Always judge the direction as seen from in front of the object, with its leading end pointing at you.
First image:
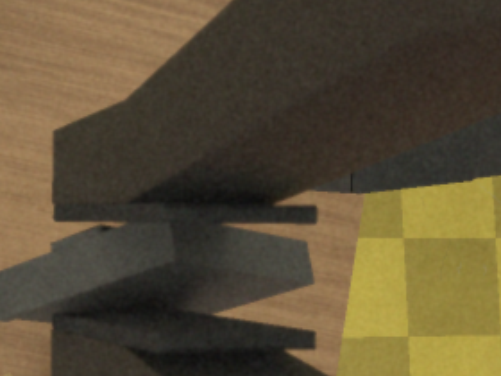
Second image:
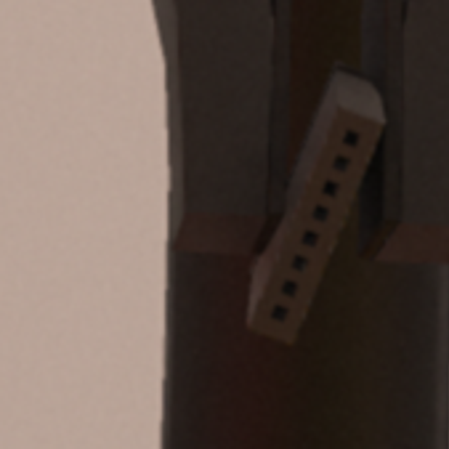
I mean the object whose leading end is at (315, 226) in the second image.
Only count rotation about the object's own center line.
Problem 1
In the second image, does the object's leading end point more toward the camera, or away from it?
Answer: toward
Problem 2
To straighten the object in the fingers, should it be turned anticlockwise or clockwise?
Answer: anticlockwise
